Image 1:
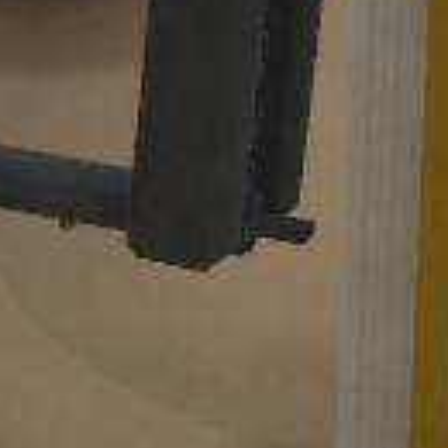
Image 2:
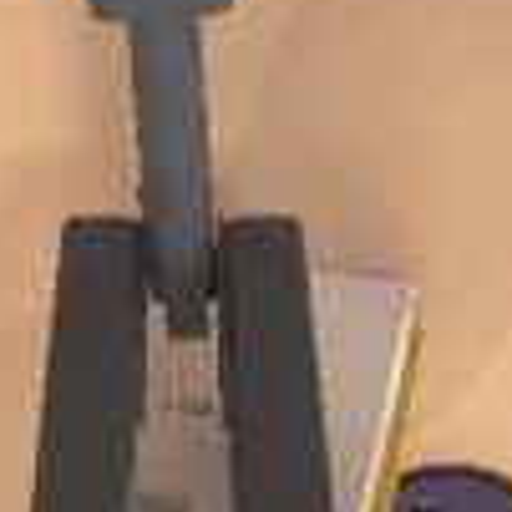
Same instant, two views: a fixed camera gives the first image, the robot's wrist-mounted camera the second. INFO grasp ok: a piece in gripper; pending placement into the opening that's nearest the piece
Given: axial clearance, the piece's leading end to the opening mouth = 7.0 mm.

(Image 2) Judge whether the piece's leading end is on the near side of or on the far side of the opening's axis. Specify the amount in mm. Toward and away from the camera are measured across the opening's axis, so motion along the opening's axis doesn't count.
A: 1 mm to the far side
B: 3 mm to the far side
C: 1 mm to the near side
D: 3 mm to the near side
B
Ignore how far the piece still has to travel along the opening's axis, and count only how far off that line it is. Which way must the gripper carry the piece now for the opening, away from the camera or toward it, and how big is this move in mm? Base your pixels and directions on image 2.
Toward the camera, 3 mm.
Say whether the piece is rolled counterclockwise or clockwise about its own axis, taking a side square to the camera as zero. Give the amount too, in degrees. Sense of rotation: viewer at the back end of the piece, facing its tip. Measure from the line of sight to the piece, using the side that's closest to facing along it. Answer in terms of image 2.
Can't tell exactly from this view: somewhere between 36° clockwise and 7° counterclockwise. I'd look again from closer, or from another side.
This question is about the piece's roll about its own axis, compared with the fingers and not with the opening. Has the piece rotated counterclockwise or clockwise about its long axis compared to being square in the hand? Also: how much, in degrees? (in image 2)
Can't tell exactly from this view: somewhere between 6° clockwise and 22° counterclockwise. A closer look or another angle would help.
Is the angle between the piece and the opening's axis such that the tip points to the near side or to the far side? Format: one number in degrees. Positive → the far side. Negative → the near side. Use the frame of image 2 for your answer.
-1
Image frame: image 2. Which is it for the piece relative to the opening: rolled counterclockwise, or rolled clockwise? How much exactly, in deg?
Hard to tell from this view: probably between 2° clockwise and 26° counterclockwise. I'd look again from closer, or from another side.
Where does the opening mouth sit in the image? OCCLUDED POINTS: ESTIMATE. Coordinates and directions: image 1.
[379, 217]
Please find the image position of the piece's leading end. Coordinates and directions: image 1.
[308, 233]
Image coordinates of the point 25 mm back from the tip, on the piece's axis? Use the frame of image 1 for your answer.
[73, 190]
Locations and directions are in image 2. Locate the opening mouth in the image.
[190, 405]
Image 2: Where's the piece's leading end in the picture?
[188, 336]
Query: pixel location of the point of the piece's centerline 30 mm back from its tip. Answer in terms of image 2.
[169, 89]
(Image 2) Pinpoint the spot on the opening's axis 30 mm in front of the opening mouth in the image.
[182, 169]
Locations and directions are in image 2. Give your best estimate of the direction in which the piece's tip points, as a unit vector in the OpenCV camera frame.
[0.07, 0.91, 0.42]
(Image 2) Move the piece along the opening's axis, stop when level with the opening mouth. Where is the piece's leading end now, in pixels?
[190, 386]
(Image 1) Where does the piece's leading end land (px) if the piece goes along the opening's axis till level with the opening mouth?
[375, 246]
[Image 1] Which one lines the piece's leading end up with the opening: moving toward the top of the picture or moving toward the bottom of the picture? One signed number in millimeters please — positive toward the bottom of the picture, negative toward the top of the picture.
-3
